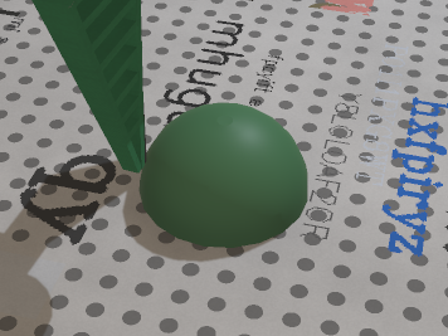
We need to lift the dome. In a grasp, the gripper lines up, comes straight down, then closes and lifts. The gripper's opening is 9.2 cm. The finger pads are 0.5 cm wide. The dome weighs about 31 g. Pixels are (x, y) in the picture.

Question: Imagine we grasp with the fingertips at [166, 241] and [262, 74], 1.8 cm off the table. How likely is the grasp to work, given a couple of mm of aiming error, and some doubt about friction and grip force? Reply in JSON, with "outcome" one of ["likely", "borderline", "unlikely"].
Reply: {"outcome": "borderline"}
